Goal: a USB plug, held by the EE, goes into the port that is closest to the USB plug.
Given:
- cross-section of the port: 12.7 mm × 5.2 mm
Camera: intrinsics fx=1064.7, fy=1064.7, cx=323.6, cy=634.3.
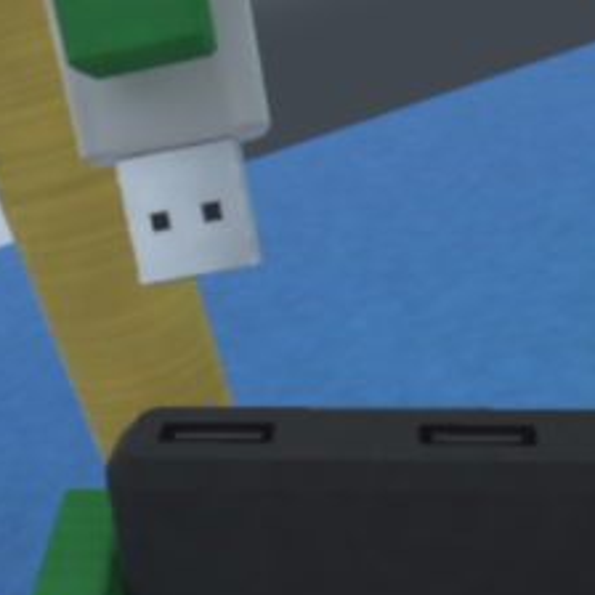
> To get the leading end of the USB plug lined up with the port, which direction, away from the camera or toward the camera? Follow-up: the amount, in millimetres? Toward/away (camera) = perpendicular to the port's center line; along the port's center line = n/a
1.8 mm toward
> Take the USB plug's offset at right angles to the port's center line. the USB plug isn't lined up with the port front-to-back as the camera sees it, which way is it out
back, away from the camera
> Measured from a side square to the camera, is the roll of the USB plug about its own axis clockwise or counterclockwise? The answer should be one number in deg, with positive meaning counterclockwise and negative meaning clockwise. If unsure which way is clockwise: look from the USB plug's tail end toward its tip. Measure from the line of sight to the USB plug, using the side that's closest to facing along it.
-11.2
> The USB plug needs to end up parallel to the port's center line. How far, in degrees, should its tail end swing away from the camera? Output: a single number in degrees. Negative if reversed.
-16.9
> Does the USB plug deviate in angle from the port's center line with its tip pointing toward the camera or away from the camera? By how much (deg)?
16.9° toward
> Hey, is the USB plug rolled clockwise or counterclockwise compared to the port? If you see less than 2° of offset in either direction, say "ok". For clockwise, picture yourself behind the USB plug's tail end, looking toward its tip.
ok
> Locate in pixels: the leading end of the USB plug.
(202, 276)
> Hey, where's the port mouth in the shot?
(216, 432)
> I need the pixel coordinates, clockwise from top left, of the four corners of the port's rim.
(163, 421), (276, 422), (272, 443), (155, 442)
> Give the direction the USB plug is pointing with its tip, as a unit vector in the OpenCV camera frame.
[0.17, 0.93, 0.33]
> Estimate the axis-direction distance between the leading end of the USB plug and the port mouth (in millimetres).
16.5
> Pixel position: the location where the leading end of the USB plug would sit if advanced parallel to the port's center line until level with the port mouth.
(215, 425)
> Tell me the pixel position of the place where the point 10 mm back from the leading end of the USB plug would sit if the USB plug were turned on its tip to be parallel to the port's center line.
(193, 171)
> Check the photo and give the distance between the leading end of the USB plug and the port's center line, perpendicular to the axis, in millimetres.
1.8
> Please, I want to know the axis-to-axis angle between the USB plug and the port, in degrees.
18.2
